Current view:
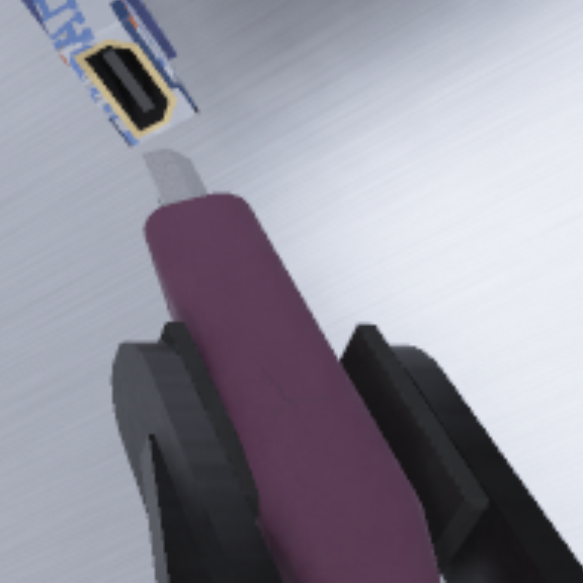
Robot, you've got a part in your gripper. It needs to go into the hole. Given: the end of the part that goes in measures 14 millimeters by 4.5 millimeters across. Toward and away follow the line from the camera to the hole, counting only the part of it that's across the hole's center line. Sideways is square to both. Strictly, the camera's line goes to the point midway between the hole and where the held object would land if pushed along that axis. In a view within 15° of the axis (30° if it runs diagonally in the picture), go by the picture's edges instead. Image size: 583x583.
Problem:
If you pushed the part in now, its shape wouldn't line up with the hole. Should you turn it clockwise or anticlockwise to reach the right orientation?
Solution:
Turn it anticlockwise.

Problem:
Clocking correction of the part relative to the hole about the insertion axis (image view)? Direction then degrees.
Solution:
CCW 15 deg

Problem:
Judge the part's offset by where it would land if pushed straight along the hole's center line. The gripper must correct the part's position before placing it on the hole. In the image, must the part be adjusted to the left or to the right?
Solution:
To the right

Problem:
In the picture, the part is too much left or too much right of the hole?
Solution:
Too much left

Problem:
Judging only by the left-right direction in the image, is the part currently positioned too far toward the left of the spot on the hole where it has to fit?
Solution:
Yes

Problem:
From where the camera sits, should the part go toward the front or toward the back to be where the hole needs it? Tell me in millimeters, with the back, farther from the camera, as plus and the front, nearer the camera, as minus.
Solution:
-1.6 mm

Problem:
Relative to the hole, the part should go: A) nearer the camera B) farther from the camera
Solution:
A

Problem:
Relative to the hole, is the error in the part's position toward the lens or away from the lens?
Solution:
Away from the lens

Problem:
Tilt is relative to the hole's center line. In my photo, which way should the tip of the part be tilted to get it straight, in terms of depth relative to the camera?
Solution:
Toward the camera

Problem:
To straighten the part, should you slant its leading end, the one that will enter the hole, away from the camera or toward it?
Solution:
toward

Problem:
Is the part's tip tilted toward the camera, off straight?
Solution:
No.
